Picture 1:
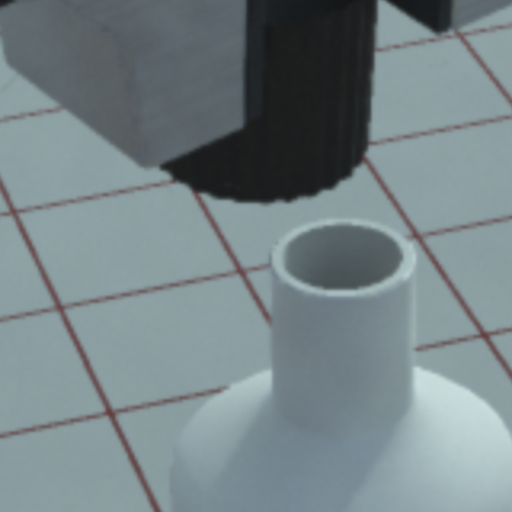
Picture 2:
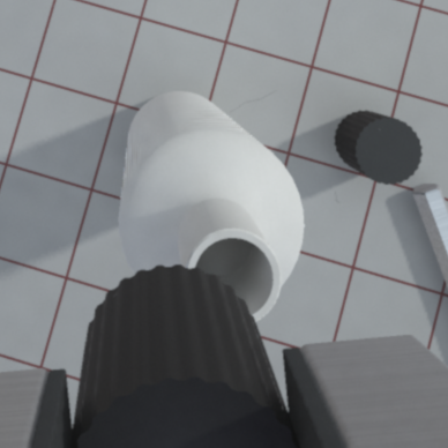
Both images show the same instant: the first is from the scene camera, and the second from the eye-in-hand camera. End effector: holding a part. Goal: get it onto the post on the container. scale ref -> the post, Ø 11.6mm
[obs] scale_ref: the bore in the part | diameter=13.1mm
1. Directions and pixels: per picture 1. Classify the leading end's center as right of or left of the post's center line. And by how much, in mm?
Left, 6.3 mm
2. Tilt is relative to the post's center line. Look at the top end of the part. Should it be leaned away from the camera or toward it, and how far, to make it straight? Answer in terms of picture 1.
Away from the camera, 4 degrees
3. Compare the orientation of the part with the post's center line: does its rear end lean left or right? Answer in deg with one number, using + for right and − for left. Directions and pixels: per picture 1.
3
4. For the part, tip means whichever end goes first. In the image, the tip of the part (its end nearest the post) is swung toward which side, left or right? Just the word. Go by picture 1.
left
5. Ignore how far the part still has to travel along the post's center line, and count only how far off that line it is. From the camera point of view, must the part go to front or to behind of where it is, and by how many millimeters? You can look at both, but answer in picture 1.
To behind, 5.2 mm
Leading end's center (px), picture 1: [257, 137]
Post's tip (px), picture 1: [342, 256]
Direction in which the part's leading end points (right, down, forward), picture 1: [-0.02, 0.73, 0.69]
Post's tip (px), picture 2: [233, 278]
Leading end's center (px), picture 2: [172, 350]
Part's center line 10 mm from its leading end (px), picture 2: [181, 436]
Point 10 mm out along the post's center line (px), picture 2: [250, 320]
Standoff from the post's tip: 13.9 mm
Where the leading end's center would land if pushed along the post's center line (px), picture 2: [165, 285]
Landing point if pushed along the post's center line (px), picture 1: [262, 295]
